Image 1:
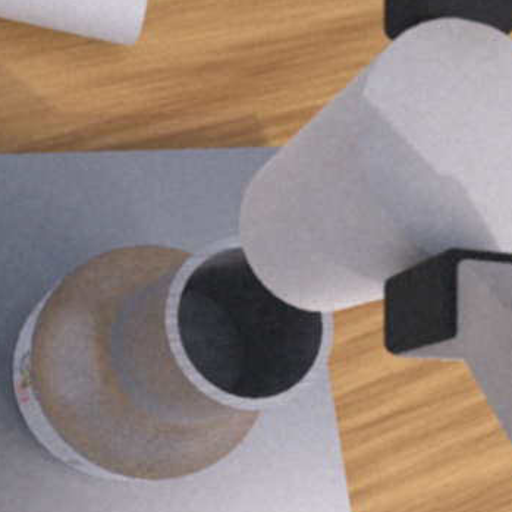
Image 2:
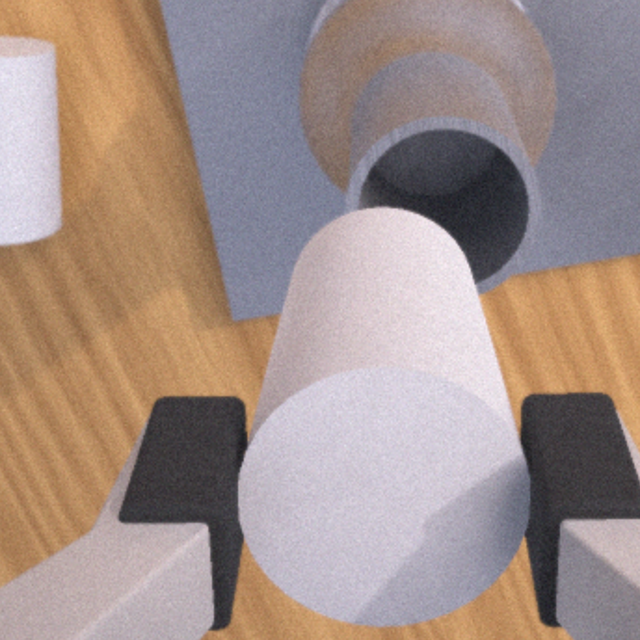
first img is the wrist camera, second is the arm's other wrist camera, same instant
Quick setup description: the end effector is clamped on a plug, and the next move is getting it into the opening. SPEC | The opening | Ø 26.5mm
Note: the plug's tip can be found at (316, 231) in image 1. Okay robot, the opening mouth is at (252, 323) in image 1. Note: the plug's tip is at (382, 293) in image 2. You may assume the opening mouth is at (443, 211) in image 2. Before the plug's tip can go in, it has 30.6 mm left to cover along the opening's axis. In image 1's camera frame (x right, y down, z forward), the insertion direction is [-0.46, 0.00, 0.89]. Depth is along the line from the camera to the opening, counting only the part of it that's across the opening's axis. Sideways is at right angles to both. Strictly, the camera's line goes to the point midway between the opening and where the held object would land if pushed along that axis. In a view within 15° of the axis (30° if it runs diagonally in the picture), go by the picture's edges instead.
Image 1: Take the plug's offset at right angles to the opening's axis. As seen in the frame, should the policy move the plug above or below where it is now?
Below

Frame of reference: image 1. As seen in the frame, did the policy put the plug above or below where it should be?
Above

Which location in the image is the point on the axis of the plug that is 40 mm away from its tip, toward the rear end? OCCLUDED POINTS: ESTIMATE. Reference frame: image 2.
(383, 464)

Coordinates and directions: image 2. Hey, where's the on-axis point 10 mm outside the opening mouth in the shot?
(447, 234)

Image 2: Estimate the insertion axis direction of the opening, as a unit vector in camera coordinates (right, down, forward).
[0.00, -0.25, 0.97]

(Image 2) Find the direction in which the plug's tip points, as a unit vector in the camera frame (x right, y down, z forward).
[-0.01, -0.25, 0.97]

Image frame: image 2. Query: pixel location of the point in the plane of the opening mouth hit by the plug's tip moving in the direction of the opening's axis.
(382, 213)

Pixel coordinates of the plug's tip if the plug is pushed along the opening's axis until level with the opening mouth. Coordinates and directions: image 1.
(250, 268)
